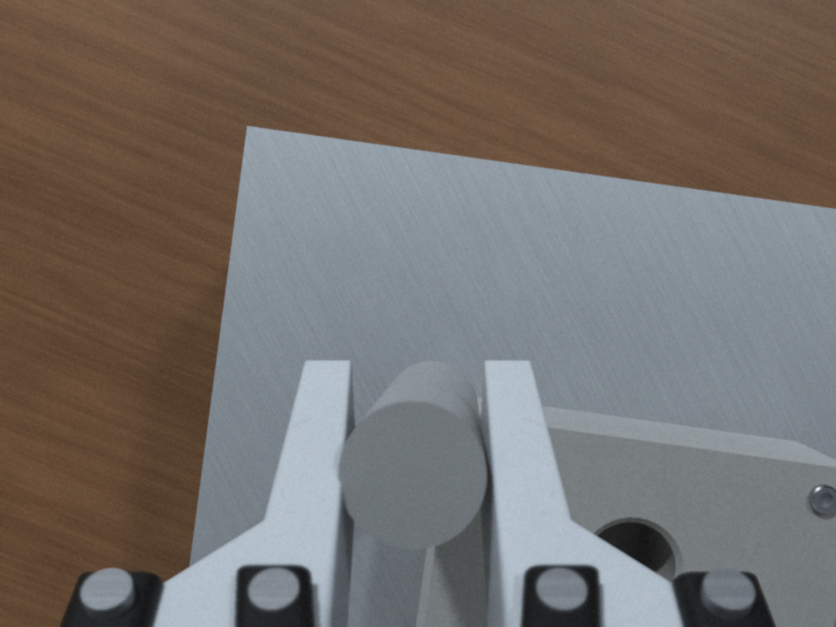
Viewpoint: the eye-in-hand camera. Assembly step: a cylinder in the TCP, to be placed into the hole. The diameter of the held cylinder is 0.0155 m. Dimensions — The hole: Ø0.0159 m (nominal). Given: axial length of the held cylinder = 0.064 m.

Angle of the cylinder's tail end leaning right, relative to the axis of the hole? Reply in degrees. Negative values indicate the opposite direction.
-3
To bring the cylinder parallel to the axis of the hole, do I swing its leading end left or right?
left
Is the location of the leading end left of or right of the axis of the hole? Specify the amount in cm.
left, 3.42 cm
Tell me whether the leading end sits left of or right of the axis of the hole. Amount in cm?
left, 3.42 cm
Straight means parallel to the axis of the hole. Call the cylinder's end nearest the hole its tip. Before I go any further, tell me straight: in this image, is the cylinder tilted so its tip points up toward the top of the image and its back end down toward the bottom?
No
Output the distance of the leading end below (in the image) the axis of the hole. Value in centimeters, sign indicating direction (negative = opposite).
-2.83
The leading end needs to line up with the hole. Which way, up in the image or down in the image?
down
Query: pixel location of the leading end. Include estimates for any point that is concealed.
(431, 407)
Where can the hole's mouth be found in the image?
(631, 569)
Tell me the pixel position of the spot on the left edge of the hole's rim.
(584, 569)
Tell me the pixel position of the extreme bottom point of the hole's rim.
(630, 615)
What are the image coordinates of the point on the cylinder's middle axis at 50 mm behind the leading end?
(418, 453)
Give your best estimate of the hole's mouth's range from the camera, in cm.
18.2 cm
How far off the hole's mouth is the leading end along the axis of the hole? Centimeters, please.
0.21 cm
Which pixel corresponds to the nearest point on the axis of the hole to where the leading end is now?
(633, 573)
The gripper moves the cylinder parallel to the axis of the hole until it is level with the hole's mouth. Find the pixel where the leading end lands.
(431, 405)
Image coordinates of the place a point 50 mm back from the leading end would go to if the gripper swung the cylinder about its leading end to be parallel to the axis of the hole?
(437, 466)
